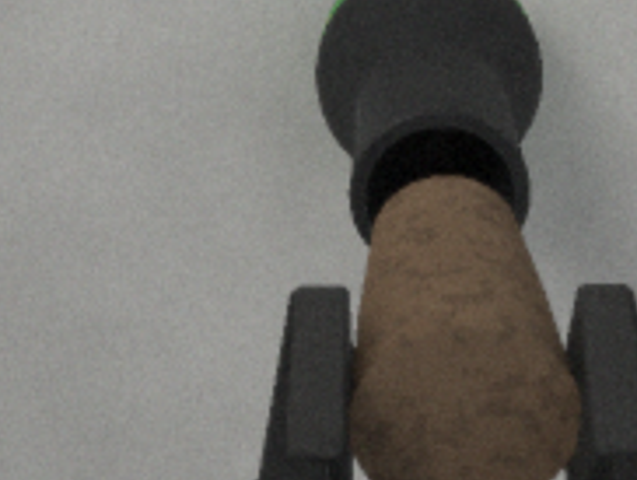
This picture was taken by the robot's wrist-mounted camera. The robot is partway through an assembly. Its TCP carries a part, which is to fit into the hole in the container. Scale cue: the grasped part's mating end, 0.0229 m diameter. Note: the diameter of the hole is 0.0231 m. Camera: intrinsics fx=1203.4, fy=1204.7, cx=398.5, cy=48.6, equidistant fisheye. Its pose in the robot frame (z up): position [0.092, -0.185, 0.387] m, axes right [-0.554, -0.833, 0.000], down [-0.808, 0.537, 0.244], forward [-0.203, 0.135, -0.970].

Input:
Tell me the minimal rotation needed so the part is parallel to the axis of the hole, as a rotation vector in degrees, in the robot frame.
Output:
[1, 3, 0]
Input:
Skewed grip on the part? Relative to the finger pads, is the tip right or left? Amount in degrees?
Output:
1 deg left
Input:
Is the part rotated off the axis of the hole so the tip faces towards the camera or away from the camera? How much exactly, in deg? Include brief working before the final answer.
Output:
If it were straight, the part would be seen about 24° from end-on
It's seen about 27° from end-on
Its tail end leans 27 - 24 = 3° away from the camera, so its tip points towards the camera
Final answer: 3 deg towards
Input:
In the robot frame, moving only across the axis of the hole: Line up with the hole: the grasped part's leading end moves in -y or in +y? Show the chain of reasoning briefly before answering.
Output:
Move right ≈ -0.2 mm, along [-0.47, -0.88, 0.00]
Move away from the camera ≈ 3.5 mm, along [-0.88, 0.47, 0.00]
y: -0.2 × -0.88 + 3.5 × 0.47 = 1.8 mm
Final answer: +y
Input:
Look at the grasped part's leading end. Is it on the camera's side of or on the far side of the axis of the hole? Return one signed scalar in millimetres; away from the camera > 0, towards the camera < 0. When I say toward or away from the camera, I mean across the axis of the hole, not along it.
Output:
-3.5
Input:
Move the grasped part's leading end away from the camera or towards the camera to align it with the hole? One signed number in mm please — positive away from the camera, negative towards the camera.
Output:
3.5
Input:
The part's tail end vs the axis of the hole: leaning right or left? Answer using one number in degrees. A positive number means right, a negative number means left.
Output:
0
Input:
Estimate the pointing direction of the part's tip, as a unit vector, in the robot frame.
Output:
[0.05, -0.02, -1.00]
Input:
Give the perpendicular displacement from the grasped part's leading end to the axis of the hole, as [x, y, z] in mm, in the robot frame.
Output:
[-3.0, 1.8, 0.0]
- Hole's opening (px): (440, 197)
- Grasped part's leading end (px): (445, 244)
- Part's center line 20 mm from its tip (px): (453, 319)
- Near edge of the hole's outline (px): (433, 127)
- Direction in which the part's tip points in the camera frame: [-0.01, -0.30, 0.95]
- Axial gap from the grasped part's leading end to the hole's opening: 26.3 mm
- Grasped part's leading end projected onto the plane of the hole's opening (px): (439, 176)
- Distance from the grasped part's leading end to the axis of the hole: 3.5 mm
